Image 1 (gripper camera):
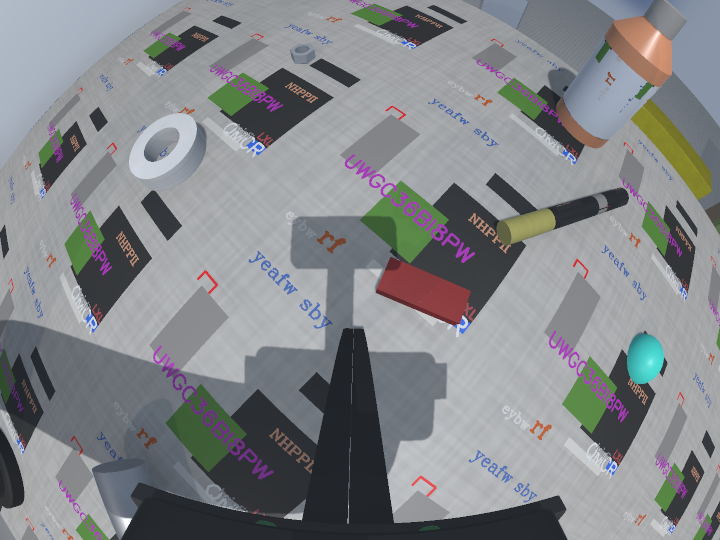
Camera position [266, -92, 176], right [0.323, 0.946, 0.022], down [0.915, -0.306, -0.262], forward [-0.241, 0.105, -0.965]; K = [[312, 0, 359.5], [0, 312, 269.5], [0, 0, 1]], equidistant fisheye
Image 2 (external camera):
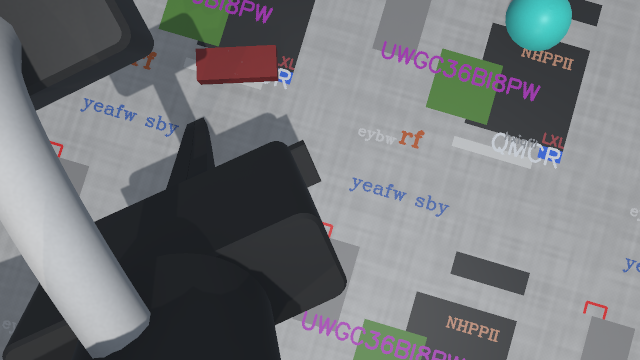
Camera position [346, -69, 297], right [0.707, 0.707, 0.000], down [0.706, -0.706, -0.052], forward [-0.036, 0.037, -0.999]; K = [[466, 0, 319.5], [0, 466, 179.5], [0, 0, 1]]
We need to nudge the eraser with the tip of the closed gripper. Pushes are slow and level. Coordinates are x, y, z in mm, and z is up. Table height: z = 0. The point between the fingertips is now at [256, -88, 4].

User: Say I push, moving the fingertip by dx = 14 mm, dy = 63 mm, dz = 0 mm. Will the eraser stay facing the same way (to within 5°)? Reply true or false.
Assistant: false

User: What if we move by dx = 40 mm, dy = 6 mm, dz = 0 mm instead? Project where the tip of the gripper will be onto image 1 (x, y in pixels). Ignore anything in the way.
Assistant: [387, 396]
